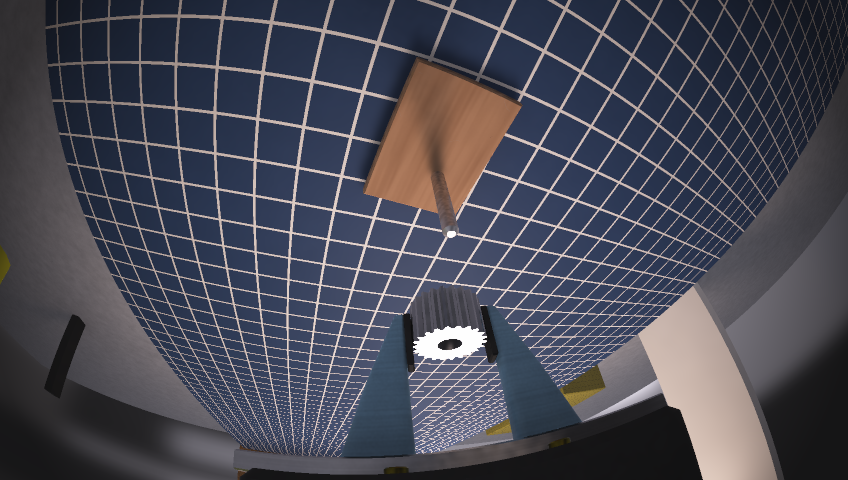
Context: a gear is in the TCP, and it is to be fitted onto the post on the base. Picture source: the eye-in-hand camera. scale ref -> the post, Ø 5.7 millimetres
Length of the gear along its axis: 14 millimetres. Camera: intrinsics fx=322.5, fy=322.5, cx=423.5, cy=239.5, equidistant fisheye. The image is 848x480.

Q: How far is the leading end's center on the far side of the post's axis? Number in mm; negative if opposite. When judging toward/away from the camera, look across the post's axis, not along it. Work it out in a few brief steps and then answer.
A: Leading end at [444, 306], post at [451, 234]
Gap along the axis ≈ 19.5 mm
Pushed straight on, it lands at [436, 260]
Its miss has a component of 23.1 px away from the camera
Scale that way ≈ 1.99 px/mm
Offset = 23.1 / 1.99 = 11.6 mm
So: 11.6
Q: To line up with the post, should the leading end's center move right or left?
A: right
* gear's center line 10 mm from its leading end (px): [448, 333]
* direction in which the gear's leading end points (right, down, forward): [-0.08, -0.70, 0.71]
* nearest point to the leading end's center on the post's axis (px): [462, 280]
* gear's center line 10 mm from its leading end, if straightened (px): [449, 333]
